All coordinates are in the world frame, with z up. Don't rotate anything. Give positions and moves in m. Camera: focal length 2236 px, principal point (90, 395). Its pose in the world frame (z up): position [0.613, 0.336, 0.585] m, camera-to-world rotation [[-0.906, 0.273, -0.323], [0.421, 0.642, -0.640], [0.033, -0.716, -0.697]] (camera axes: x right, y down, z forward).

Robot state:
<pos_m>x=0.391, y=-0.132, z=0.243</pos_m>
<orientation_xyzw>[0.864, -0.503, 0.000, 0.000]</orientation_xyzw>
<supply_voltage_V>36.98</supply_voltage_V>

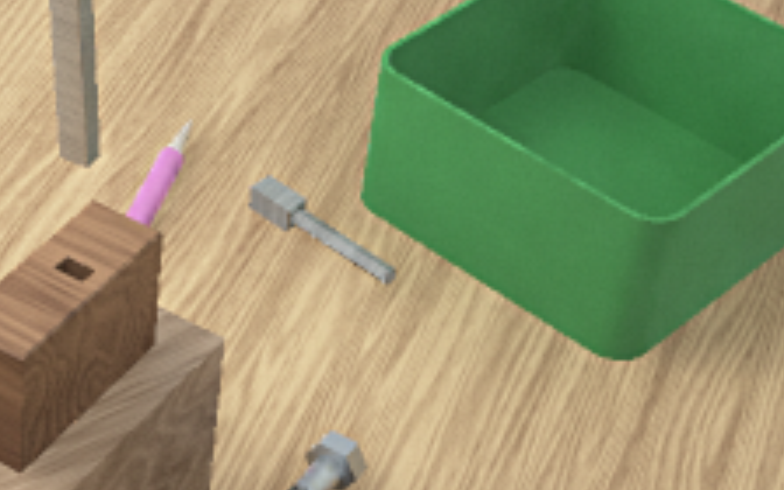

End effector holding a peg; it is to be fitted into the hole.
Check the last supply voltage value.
36.98 V
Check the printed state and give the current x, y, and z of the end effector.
x=0.391, y=-0.132, z=0.243
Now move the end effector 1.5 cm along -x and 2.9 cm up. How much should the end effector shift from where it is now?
x=-0.015, y=0.000, z=0.029
